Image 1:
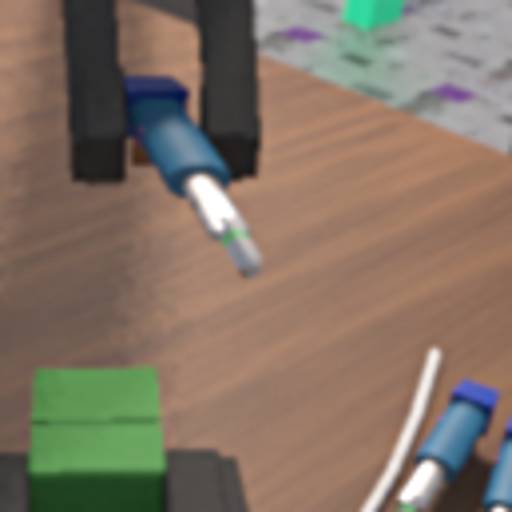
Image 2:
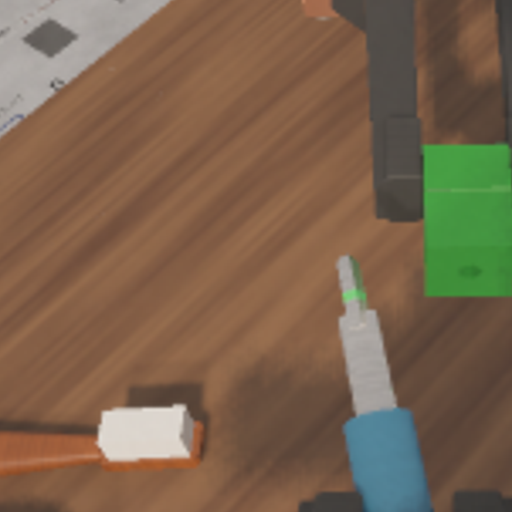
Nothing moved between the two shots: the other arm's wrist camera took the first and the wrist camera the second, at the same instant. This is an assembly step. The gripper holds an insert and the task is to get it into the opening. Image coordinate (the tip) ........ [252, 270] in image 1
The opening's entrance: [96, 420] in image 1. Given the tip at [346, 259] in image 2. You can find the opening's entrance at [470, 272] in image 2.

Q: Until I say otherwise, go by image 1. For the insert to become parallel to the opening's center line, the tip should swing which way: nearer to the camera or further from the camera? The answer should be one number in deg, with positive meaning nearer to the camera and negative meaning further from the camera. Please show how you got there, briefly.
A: Tip at [252, 270]
50 mm back along its center line: [169, 135]
If it were straight, that would be at [221, 133]
The difference has a component of 5.4 px nearer to the camera
At about 5.61 px/mm, that's 5.4 / 5.61 = 1.0 mm
Its back end leans asin(1.0 / 50) = 1° that way, so its tip points further from the camera
So: 1
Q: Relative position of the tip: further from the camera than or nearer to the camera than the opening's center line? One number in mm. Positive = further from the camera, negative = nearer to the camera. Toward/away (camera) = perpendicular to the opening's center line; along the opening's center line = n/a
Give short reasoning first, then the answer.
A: Image 1: tip at [252, 270], opening at [96, 420]
Image 2: tip at [346, 259], opening at [470, 272]
Let g be the gap along the axis, d the offset away from image 1's camera, and s the offset to the right in image 1
s ≈ 23.1 mm
In image 1 it looks 19.5 mm out along the axis: 0.53 g - 0.84 d + 0.08 s = 19.5
In image 2 it looks -3.1 mm out along the axis: 0.82 g + 0.56 d - 0.09 s = -3.1
Solving: g = 9.2 mm, d = -15.2 mm
So: -15.2
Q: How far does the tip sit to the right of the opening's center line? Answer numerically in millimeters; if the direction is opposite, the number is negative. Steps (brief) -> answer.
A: Tip at [252, 270], opening at [96, 420]
Gap along the axis ≈ 9.0 mm
Pushed straight in, it lands at [259, 301]
Its miss has a component of 174.7 px to the right
Scale that way ≈ 7.58 px/mm
Offset = 174.7 / 7.58 = 23.0 mm
So: 23.0
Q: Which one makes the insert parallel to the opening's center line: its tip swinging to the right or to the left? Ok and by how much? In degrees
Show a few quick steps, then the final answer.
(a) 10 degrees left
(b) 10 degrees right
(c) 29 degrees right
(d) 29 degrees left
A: Tip at [252, 270]
50 mm back along its center line: [169, 135]
If it were straight, that would be at [221, 133]
The difference has a component of 52.3 px to the left
At about 6.05 px/mm, that's 52.3 / 6.05 = 8.6 mm
Its back end leans asin(8.6 / 50) = 10° that way, so its tip points to the right
So: a
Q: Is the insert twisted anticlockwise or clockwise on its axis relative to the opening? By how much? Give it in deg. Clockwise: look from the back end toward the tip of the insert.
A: Can't tell exactly from this view: somewhere between 23 degrees clockwise and 15 degrees anticlockwise. A closer look or another angle would help.
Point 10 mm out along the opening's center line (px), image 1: [95, 381]
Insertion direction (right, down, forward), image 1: [0.02, 0.31, -0.95]
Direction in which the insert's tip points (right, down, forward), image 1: [0.19, 0.31, -0.93]
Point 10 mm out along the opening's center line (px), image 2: [472, 319]
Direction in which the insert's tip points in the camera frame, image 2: [-0.18, -0.74, 0.64]
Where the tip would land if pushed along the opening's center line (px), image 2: [346, 215]
